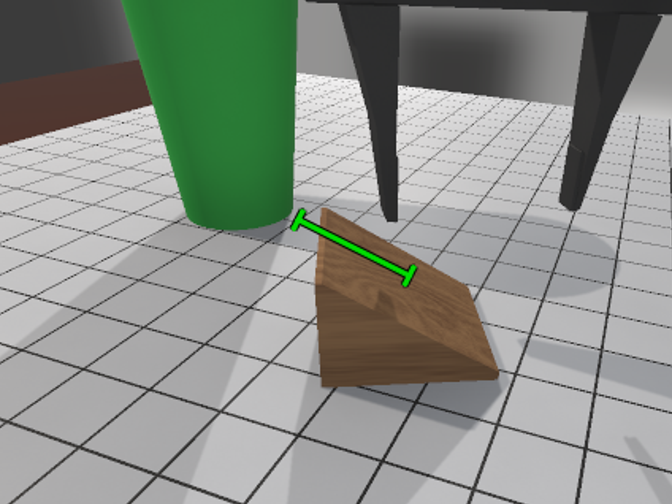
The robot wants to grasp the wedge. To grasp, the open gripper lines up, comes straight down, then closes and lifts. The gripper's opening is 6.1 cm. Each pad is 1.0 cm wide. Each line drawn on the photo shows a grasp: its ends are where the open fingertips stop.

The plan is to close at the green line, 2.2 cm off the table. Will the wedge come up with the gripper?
No
